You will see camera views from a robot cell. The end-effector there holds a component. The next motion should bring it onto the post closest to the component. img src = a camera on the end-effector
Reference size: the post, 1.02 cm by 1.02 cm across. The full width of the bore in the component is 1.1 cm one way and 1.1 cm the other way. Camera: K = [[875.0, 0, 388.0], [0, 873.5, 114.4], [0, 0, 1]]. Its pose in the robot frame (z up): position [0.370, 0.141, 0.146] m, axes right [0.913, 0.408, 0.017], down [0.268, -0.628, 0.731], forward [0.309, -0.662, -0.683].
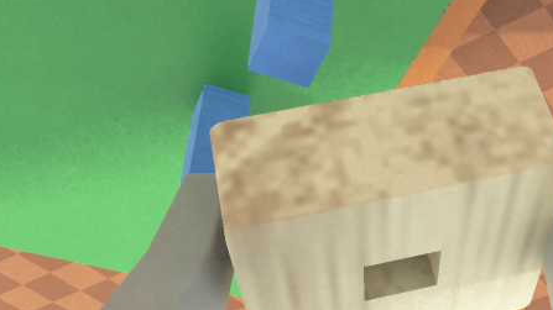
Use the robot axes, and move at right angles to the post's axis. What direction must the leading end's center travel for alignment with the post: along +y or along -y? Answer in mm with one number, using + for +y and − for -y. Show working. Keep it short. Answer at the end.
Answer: Move right ≈ -14.1 mm, along [0.94, 0.34, 0.00]
Move to the far side ≈ -10.1 mm, along [0.34, -0.94, 0.00]
y: -14.1 × 0.34 + -10.1 × -0.94 = 4.7 mm
Answer: 4.7
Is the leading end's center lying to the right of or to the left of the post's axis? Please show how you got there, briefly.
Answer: Leading end at (375, 180), post at (288, 57)
Gap along the axis ≈ 15.9 mm
Pushed straight on, it lands at (375, 105)
Its miss has a component of 88.1 px right
Scale that way ≈ 6.23 px/mm
Offset = 88.1 / 6.23 = 14.1 mm
Answer: Right
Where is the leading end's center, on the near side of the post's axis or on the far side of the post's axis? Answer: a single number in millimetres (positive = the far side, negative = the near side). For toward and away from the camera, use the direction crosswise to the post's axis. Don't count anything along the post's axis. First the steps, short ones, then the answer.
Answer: Leading end at (375, 180), post at (288, 57)
Gap along the axis ≈ 15.9 mm
Pushed straight on, it lands at (375, 105)
Its miss has a component of 44.6 px to the far side
Scale that way ≈ 4.4 px/mm
Offset = 44.6 / 4.4 = 10.1 mm
Answer: 10.1
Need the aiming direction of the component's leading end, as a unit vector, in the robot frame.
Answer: [-0.25, 0.02, -0.97]
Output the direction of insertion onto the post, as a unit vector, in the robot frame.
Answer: [0.00, 0.00, -1.00]
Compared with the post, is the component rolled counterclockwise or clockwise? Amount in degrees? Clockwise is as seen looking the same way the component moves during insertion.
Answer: 24° counterclockwise
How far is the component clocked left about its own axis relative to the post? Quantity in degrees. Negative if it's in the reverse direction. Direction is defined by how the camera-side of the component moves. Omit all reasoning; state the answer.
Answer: 24
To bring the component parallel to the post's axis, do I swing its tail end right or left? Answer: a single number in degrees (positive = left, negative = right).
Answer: 13
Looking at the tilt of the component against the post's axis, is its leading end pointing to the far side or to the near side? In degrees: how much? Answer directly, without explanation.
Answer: 6° to the near side
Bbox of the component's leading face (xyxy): [206, 62, 534, 275]
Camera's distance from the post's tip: 13.8 cm
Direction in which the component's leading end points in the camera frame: [-0.23, -0.78, 0.58]
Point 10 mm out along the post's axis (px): (284, 103)
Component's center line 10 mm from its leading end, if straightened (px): (376, 234)
